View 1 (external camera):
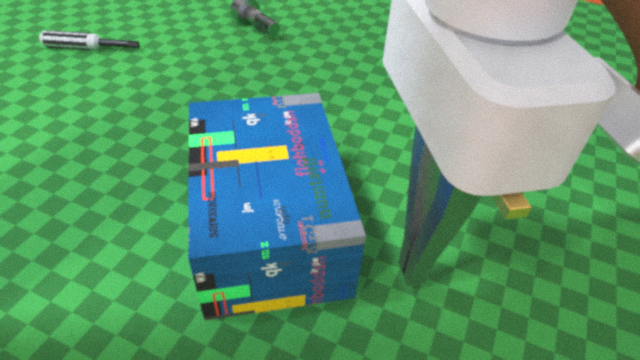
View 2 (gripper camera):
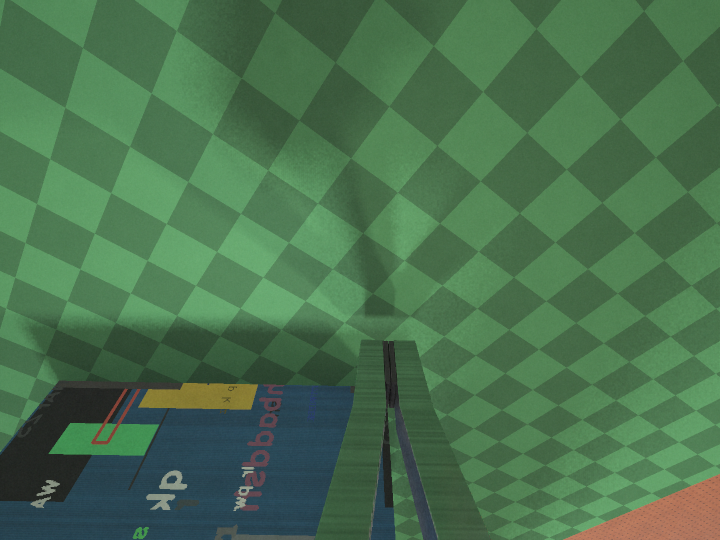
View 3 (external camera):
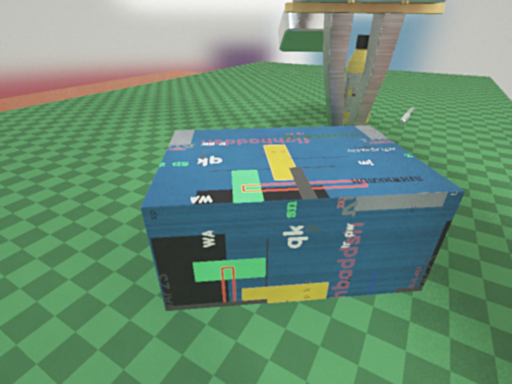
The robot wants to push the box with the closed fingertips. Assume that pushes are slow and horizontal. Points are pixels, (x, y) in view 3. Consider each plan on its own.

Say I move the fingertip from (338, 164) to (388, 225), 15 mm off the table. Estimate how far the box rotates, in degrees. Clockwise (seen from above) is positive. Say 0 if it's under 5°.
34

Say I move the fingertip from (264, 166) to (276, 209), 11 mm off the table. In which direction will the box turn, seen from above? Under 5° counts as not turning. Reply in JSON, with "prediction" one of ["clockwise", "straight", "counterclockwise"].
{"prediction": "straight"}

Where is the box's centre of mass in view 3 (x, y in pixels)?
(285, 202)

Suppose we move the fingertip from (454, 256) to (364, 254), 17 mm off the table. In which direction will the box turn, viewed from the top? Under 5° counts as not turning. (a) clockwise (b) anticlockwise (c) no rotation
a

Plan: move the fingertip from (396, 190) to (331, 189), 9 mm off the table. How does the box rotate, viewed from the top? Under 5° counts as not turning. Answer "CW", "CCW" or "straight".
CCW

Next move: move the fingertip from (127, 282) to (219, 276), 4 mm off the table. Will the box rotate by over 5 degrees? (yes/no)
yes

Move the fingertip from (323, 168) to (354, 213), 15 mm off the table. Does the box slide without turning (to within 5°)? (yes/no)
no

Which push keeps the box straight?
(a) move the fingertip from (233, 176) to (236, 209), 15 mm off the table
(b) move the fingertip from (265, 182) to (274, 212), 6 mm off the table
(b)
